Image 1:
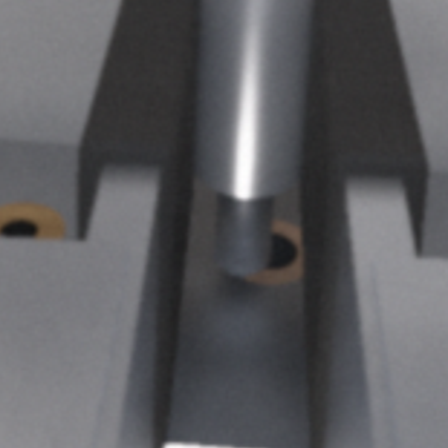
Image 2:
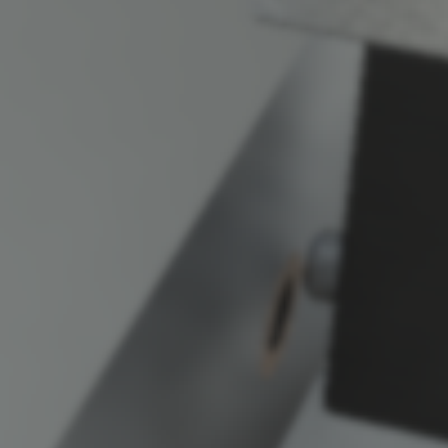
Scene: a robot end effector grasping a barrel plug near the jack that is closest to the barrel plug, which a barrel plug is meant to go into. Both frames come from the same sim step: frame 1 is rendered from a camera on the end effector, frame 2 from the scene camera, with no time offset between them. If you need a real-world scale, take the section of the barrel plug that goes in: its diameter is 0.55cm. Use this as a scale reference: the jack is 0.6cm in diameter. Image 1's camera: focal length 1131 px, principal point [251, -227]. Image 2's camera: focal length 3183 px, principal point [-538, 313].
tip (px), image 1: [241, 263]
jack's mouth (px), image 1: [268, 250]
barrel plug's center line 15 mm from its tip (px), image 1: [249, 126]
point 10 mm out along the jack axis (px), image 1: [273, 163]
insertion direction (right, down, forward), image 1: [-0.05, 0.97, 0.25]
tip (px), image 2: [309, 260]
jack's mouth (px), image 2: [281, 314]
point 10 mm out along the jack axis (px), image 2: [417, 346]
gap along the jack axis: 1.1 mm
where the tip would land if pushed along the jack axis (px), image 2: [295, 257]
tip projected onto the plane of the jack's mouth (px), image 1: [241, 272]

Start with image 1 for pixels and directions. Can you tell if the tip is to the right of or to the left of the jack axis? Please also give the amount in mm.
left, 2.6 mm

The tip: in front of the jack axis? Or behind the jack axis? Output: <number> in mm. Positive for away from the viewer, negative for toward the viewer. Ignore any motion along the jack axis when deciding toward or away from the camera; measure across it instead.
-3.5
